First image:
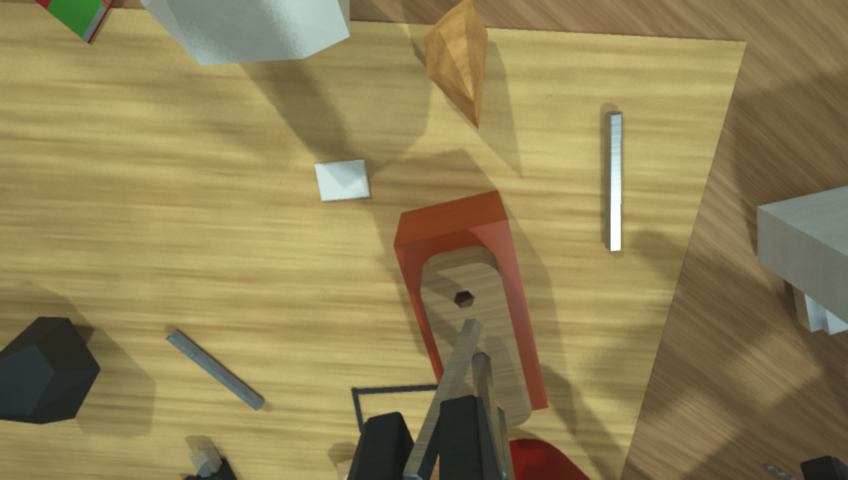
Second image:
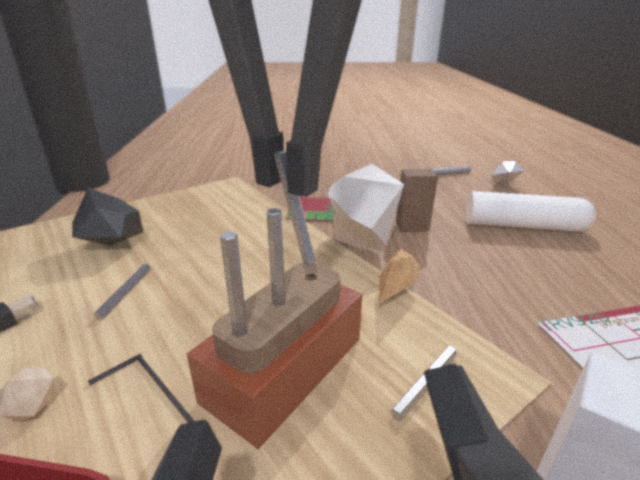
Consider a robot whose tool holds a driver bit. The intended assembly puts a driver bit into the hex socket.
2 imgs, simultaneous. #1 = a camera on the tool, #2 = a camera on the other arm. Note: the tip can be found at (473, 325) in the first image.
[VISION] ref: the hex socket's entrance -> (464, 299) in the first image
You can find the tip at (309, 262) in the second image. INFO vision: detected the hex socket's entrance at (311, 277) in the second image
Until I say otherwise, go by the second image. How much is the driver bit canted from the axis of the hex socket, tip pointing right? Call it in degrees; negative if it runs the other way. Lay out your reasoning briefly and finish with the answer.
Tip at (309, 262)
50 mm back along its center line: (286, 173)
If it were straight, that would be at (309, 176)
The difference has a component of 23.4 px left
At about 2.03 px/mm, that's 23.4 / 2.03 = 11.5 mm
Its rear end leans asin(11.5 / 50) = 13° that way, so its tip points right
Final answer: 13
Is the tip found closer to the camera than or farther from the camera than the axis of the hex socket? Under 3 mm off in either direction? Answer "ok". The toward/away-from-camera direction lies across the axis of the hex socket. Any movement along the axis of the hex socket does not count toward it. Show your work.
The second image: tip at (309, 262), hex socket at (311, 277)
The first image: tip at (473, 325), hex socket at (464, 299)
Let g be the gap along the axis, d the offset away from the second image's camera, and s the offset to the right in the second image
s ≈ -0.7 mm
In the second image it looks 7.7 mm out along the axis: 0.82 g + 0.57 d = 7.7
In the first image it looks 9.1 mm out along the axis: 0.52 g - 0.59 d - 0.62 s = 9.1
Solving: g = 12.2 mm, d = -4.0 mm
Final answer: Closer
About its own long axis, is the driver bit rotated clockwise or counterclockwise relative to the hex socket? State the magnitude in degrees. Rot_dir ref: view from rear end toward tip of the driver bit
3 deg counterclockwise
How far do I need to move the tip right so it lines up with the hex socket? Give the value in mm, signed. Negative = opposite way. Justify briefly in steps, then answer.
Tip at (309, 262), hex socket at (311, 277)
Gap along the axis ≈ 12.2 mm
Pushed straight in, it lands at (310, 281)
Its miss has a component of 1.2 px left
Scale that way ≈ 1.78 px/mm
Offset = 1.2 / 1.78 = 0.7 mm
Final answer: 0.7
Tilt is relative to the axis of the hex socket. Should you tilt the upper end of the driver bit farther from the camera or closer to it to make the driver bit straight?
closer
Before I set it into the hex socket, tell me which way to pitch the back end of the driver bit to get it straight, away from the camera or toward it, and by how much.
Toward the camera by 10°
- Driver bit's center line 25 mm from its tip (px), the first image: (454, 376)
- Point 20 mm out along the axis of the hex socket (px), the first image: (466, 331)
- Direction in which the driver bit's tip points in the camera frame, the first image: [0.31, -0.44, 0.85]
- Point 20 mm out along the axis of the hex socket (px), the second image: (311, 246)
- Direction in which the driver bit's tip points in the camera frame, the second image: [0.23, 0.92, 0.33]
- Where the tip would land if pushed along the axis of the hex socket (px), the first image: (471, 306)
